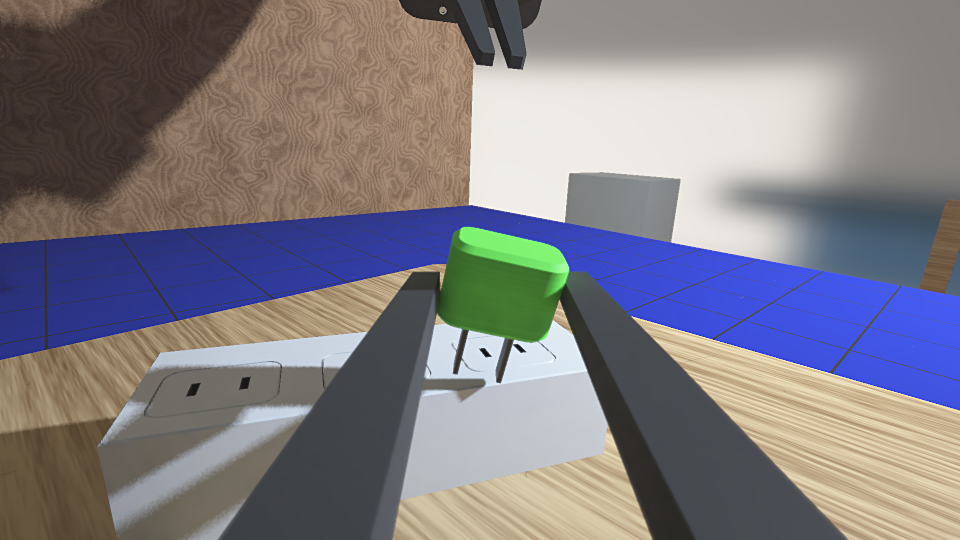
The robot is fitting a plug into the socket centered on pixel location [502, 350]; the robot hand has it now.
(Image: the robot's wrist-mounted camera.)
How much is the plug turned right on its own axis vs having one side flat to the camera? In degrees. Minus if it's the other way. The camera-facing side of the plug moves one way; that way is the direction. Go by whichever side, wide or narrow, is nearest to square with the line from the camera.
8
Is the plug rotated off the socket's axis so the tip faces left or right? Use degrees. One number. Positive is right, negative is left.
-11
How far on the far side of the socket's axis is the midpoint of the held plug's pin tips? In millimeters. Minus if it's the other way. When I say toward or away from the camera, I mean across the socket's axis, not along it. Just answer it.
-23
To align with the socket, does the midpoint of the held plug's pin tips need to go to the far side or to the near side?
far side
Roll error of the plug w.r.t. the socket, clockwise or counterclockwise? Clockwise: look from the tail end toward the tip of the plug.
clockwise
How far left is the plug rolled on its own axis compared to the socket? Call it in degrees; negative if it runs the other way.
20
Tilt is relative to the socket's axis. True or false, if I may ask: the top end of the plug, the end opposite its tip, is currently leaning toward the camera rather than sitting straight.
True
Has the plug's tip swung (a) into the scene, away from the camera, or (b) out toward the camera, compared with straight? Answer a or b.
a
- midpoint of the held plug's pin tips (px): (476, 373)
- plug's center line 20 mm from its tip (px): (493, 313)
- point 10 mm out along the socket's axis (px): (504, 323)
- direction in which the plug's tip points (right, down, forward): [-0.23, 0.90, 0.36]
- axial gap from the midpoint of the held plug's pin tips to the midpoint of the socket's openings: 3 mm
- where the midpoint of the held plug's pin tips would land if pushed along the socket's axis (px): (476, 383)
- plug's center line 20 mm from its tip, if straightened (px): (479, 308)
